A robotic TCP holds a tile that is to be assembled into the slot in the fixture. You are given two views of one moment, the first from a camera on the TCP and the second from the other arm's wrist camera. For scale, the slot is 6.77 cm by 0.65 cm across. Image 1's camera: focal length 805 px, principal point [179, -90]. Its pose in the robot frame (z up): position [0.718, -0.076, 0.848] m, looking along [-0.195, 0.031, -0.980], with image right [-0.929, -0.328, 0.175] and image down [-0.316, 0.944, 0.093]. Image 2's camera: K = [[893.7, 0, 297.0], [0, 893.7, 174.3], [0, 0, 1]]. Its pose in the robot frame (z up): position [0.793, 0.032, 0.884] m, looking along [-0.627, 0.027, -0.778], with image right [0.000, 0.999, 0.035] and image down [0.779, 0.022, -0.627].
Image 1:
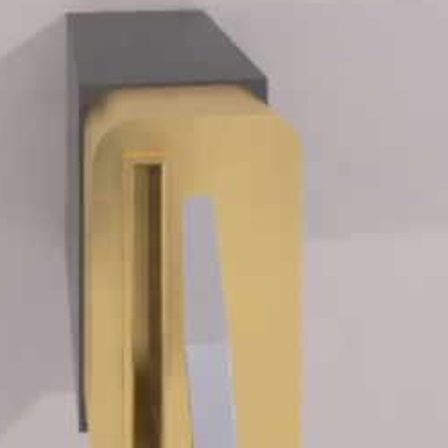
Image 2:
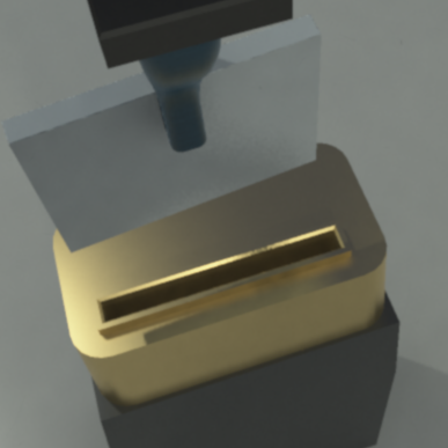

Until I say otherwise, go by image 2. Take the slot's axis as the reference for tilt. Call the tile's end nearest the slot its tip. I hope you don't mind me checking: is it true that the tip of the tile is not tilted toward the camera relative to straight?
Yes

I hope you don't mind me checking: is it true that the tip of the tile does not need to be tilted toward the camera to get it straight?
No

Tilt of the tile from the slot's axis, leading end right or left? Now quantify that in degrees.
Left, 1 degree

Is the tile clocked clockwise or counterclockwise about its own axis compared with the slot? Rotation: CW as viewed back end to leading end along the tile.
Counterclockwise

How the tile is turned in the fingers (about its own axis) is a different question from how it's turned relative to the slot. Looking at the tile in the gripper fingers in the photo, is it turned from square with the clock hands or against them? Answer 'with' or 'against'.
against

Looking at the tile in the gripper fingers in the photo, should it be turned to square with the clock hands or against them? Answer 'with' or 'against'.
with

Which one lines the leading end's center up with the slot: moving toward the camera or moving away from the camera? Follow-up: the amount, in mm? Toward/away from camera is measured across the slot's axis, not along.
Toward, 8.8 mm
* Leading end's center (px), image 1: [210, 362]
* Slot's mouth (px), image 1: [148, 313]
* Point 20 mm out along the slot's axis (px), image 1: [161, 362]
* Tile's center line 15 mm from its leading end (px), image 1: [213, 409]
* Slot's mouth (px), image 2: [222, 273]
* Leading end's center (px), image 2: [192, 196]
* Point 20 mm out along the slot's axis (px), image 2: [212, 233]
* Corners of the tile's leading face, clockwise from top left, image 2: [64, 233], [306, 142], [315, 160], [71, 253]
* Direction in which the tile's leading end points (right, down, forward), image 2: [0.00, 0.46, 0.89]
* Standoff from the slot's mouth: 25.7 mm
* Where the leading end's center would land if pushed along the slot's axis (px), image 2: [206, 249]
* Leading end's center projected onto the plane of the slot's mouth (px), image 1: [186, 300]
